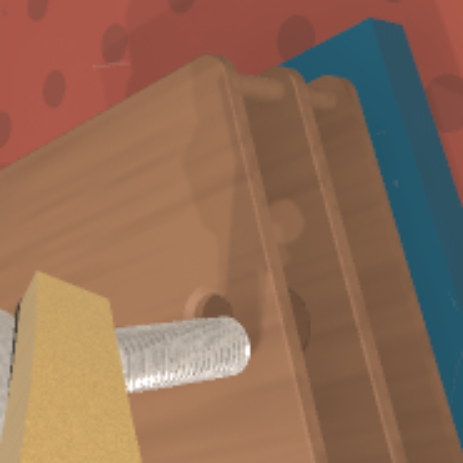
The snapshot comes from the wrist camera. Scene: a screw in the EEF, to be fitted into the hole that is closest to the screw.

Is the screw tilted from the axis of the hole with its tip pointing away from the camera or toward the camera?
Away

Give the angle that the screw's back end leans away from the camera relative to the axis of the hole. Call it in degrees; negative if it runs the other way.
-5

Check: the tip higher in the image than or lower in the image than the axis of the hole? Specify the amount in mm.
3.7 mm lower

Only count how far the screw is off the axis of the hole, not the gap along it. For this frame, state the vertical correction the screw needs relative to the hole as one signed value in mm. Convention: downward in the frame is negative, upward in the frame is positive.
+3.7 mm

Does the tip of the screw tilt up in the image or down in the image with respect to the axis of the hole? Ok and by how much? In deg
3° up

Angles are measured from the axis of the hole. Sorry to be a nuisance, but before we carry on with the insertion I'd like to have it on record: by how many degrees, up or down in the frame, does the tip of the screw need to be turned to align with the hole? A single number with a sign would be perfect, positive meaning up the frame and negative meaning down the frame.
-3°

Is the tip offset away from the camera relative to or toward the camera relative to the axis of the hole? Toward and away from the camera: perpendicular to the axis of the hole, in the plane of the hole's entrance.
Toward

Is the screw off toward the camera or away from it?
toward

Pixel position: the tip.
(229,345)

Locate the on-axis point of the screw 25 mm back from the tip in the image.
(131,359)

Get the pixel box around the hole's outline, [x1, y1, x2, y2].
[188, 293, 230, 356]

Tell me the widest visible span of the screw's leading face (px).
58

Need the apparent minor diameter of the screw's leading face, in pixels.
41

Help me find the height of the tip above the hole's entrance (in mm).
3.2

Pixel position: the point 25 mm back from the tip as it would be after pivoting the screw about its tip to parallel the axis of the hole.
(122,349)
